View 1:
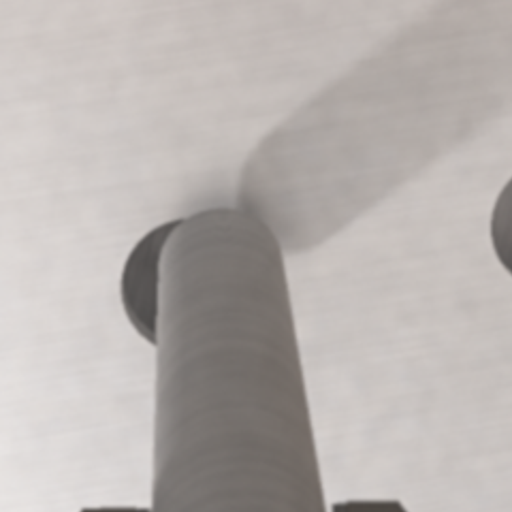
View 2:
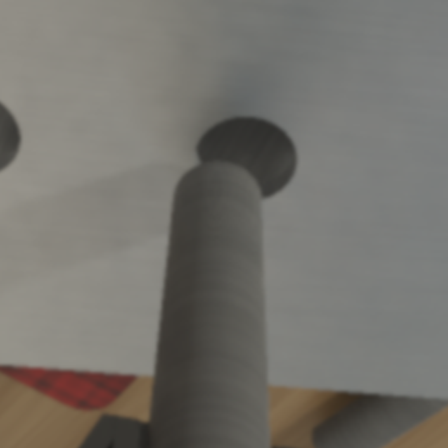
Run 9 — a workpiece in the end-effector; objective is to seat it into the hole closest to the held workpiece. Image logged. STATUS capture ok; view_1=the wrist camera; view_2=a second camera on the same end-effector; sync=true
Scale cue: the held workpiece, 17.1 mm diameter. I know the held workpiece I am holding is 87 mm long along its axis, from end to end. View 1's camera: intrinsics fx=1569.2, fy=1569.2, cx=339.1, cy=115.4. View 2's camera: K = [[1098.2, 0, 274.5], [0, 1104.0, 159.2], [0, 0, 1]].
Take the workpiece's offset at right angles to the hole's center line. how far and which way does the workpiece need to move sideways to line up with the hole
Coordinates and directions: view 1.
4.2 mm left
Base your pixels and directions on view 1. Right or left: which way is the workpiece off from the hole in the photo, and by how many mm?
Right, 4.2 mm
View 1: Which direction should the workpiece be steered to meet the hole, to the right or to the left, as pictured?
It should be steered to the left.
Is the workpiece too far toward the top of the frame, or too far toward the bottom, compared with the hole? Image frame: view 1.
Too far toward the top
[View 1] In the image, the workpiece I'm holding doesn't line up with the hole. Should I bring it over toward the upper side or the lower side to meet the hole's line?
lower
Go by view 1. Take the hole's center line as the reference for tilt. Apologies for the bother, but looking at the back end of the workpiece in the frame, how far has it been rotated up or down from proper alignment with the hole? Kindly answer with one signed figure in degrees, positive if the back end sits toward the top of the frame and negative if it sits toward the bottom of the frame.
-7°
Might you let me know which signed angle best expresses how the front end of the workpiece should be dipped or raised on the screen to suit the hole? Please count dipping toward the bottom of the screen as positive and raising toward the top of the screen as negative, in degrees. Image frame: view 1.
+7°
